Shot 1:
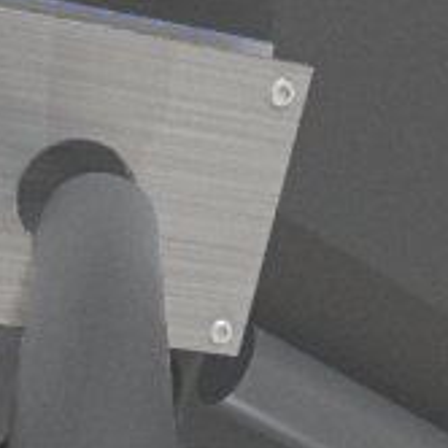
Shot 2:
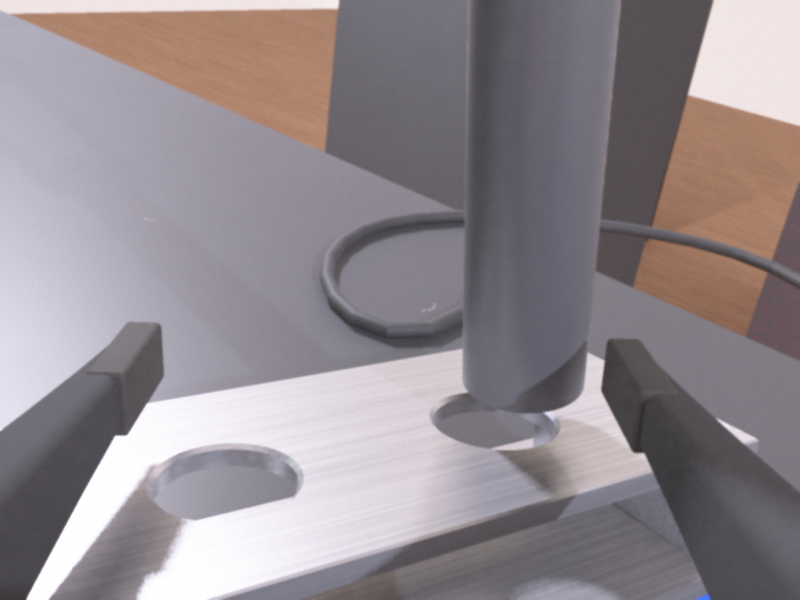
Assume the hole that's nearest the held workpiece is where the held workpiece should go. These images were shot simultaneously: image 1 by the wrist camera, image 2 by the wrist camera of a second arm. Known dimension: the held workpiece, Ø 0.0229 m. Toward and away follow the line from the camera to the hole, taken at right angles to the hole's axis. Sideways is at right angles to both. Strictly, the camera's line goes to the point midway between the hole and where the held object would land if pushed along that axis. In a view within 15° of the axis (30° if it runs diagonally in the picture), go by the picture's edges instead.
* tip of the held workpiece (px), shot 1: [99, 229]
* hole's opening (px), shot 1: [76, 201]
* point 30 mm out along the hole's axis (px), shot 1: [98, 248]
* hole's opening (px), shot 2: [494, 418]
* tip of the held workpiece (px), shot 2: [522, 378]
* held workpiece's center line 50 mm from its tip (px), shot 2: [537, 117]
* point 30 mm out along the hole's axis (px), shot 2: [508, 268]
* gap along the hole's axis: 8.7 mm
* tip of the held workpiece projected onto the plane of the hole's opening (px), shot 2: [518, 420]
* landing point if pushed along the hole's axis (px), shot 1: [92, 216]
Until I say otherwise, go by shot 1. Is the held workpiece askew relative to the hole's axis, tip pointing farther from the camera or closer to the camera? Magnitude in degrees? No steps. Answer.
closer, 0.3°
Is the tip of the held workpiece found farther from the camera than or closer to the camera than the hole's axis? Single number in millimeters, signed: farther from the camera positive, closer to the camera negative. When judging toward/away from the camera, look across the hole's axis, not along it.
4.3
